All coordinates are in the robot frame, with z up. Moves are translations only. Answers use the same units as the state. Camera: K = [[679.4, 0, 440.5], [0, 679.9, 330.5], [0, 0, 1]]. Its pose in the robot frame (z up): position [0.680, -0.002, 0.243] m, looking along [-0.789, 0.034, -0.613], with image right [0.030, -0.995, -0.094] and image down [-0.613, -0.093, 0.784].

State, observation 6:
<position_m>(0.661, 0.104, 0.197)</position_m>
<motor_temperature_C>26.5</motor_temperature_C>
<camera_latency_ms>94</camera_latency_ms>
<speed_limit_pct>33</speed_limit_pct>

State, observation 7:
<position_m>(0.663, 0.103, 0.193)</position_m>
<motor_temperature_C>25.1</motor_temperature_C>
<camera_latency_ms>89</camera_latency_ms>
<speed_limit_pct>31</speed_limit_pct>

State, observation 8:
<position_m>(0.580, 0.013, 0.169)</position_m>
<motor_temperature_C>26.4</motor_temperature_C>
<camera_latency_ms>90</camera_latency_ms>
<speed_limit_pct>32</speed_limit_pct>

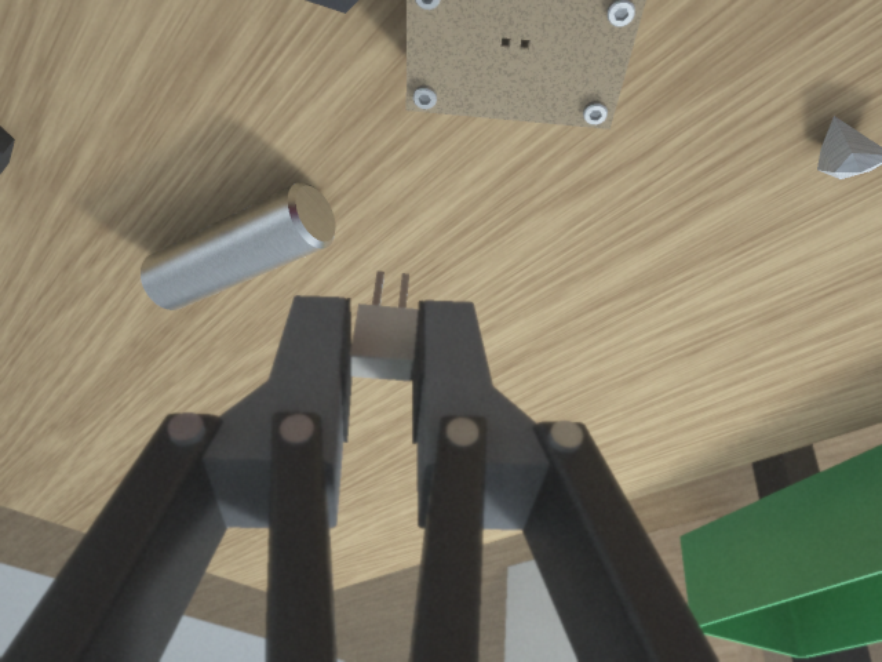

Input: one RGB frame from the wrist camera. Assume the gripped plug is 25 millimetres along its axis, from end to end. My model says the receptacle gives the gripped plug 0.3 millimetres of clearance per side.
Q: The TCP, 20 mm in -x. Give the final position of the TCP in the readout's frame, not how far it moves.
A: (0.560, 0.013, 0.169)
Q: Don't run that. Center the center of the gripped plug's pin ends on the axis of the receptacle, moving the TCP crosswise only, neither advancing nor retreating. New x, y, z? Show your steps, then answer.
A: Now at (0.580, 0.013, 0.169)
Move by (0.008, -0.022, 0.000)
x: 0.580 + 0.008 = 0.588
y: 0.013 - 0.022 = -0.009
z: 0.169 + 0.000 = 0.169
Answer: (0.588, -0.009, 0.169)
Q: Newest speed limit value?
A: 32%
